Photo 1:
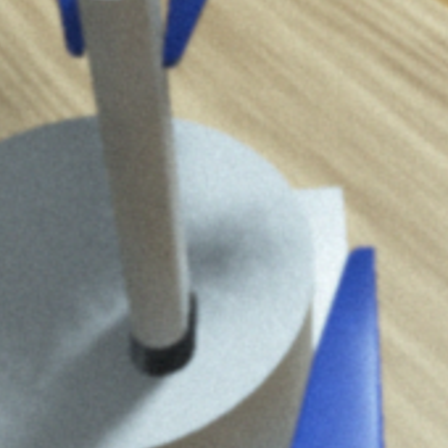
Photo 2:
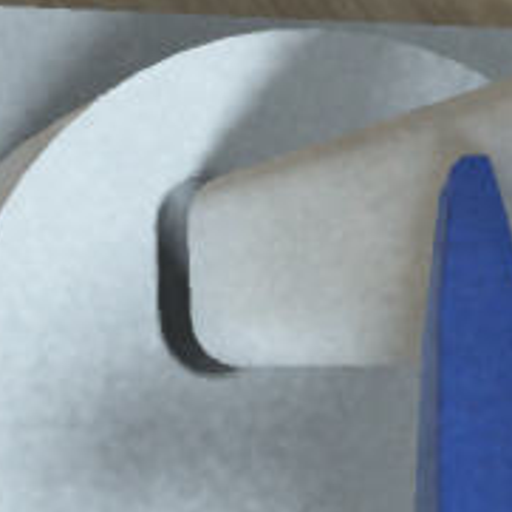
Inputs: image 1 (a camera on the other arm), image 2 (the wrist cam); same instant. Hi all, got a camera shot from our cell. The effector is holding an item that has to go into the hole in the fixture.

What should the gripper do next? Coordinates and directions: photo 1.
It's lined up and straight, so push it straight in.
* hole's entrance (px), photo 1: (164, 327)
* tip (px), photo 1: (161, 304)
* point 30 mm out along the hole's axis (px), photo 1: (153, 251)
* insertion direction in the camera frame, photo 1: [-0.01, 0.73, 0.68]
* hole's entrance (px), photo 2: (212, 273)
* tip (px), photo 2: (236, 269)
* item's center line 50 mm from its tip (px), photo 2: (399, 240)
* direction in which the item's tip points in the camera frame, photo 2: [-0.19, 0.25, 0.95]
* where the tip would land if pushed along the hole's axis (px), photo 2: (212, 273)
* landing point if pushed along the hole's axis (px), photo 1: (164, 327)
